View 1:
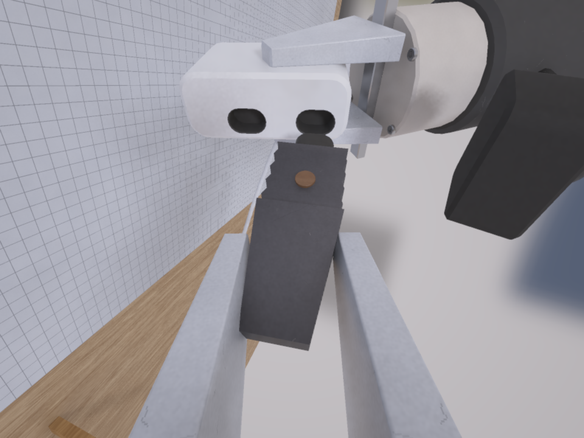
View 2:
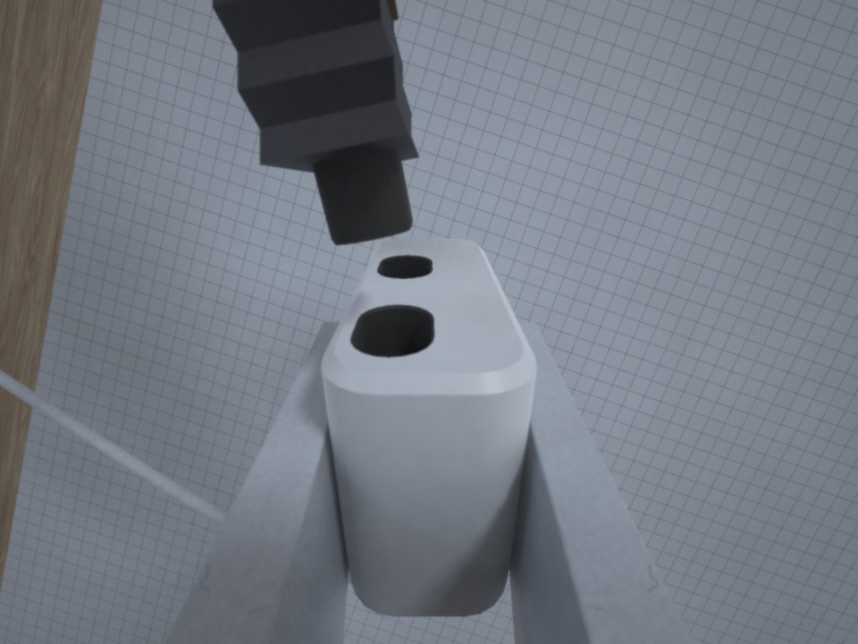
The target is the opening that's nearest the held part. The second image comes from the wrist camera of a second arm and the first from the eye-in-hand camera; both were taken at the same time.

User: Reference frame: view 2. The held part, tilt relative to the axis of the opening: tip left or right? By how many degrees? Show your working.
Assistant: Tip at (375, 234)
20 mm back along its center line: (337, 63)
If it were straight, that would be at (365, 54)
The difference has a component of 29.7 px left
At about 8.87 px/mm, that's 29.7 / 8.87 = 3.3 mm
Its tail end leans asin(3.3 / 20) = 9° that way, so its tip points right
=> right, 9 deg

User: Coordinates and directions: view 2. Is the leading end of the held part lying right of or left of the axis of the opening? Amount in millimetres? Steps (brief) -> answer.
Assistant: Tip at (375, 234), opening at (394, 327)
Gap along the axis ≈ 13.8 mm
Pushed straight in, it lands at (381, 327)
Its miss has a component of 13.1 px left
Scale that way ≈ 6.78 px/mm
Offset = 13.1 / 6.78 = 1.9 mm
=> left, 1.9 mm

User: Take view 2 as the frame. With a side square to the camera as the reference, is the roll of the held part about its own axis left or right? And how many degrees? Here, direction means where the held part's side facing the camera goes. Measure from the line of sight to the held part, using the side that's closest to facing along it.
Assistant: left, 9 deg

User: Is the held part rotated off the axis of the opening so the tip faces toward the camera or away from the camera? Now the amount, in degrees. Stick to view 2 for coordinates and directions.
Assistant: toward, 8 deg

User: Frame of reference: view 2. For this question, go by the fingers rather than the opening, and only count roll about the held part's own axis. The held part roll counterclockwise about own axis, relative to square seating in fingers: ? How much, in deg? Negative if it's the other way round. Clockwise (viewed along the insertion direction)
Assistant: 1
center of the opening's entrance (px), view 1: (315, 122)
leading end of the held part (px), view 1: (314, 143)
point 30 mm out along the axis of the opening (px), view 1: (314, 161)
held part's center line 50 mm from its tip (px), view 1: (293, 251)
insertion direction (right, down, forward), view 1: [0.07, -0.72, 0.69]
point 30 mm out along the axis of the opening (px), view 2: (384, 93)
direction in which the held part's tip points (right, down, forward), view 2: [0.18, 0.93, 0.31]
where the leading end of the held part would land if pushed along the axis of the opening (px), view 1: (315, 127)
